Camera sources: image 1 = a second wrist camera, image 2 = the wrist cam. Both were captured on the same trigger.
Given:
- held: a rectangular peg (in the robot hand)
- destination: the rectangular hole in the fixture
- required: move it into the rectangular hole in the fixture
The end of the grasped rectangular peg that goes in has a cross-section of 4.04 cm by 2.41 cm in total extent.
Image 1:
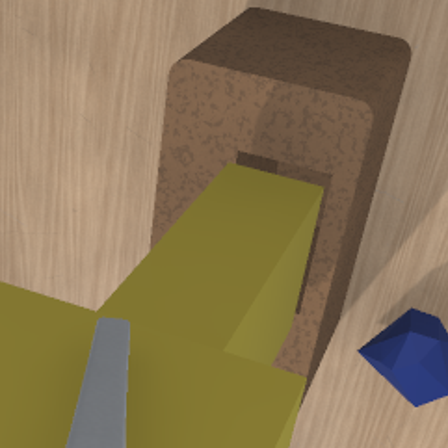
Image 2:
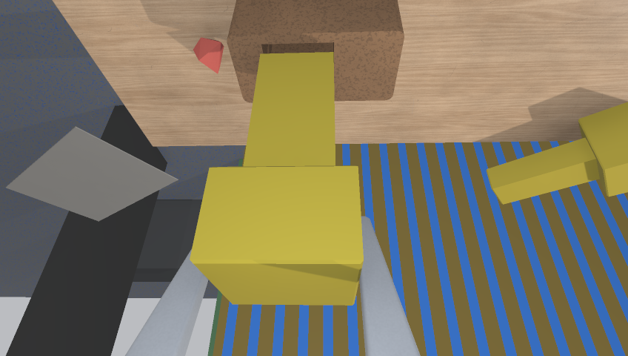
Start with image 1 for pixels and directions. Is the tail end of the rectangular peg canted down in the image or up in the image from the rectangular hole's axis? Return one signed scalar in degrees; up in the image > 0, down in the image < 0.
0
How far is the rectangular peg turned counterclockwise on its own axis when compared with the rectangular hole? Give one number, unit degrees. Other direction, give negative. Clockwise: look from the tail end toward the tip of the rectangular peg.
0
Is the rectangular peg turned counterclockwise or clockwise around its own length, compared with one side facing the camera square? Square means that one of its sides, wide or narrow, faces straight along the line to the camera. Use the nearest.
Counterclockwise
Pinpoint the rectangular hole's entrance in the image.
x=269, y=235
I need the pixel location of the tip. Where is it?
x=262, y=246
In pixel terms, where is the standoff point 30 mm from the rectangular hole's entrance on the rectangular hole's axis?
x=234, y=288
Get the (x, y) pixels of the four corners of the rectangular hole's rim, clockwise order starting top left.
x=237, y=150, x=332, y=174, x=299, y=314, x=214, y=289
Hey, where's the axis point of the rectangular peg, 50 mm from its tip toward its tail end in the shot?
x=196, y=345
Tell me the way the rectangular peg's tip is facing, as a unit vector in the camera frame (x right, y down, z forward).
[0.37, -0.54, 0.76]
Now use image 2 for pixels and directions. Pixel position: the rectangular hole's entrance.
x=299, y=61
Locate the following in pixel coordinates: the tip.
x=298, y=69
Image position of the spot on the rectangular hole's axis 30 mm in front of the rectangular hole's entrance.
x=297, y=97
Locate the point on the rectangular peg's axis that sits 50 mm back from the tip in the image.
x=294, y=136
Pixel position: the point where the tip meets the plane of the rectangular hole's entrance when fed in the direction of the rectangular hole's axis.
x=299, y=61
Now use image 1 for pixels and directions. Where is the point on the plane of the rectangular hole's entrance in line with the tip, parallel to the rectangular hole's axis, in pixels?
x=270, y=235
